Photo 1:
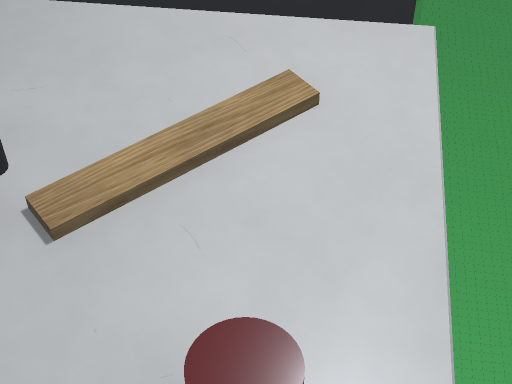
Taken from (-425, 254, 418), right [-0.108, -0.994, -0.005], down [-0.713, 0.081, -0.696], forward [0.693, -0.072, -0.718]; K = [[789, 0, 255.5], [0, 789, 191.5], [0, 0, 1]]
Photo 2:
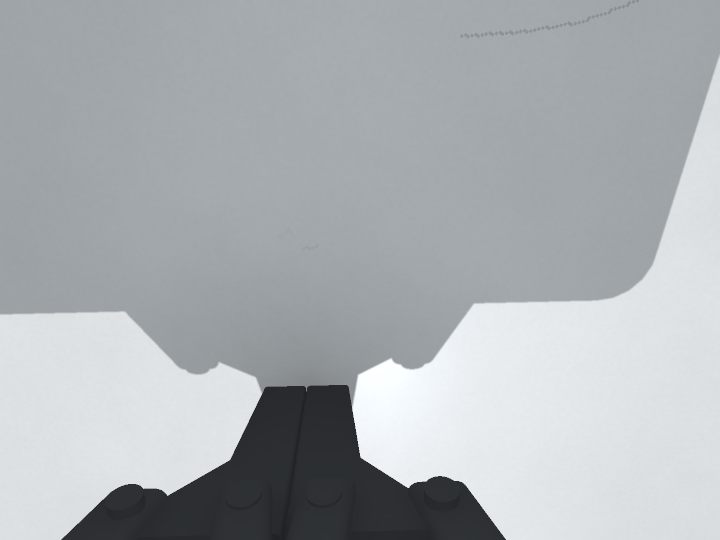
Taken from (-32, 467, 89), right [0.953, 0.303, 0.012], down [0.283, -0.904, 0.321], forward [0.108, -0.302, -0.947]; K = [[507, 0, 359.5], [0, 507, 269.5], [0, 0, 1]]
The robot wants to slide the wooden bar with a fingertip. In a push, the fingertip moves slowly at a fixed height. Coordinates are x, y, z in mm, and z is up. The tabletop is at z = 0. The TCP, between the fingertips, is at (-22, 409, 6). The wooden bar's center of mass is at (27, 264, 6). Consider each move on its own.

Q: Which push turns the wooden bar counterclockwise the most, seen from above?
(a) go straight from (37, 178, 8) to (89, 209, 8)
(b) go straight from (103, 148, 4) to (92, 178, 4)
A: (a)

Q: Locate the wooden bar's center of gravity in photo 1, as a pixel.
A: (182, 147)

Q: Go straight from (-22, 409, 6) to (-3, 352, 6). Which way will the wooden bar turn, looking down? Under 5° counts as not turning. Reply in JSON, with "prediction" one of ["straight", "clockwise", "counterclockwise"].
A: {"prediction": "straight"}

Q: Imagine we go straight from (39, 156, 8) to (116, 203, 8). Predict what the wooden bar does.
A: It slides, and turns counterclockwise by about 30° (seen from above).

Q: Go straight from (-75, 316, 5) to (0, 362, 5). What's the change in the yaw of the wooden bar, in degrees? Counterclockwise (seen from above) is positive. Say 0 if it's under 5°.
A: -23

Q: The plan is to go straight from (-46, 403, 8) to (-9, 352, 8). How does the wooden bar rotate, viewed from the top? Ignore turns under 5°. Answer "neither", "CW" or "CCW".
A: neither

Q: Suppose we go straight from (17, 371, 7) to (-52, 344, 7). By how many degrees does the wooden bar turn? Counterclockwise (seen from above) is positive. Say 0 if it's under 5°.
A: 21

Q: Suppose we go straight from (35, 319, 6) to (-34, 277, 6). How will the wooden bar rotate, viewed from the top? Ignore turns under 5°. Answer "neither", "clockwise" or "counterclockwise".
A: counterclockwise

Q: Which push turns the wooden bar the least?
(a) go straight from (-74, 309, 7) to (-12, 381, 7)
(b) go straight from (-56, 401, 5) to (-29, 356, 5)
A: (b)
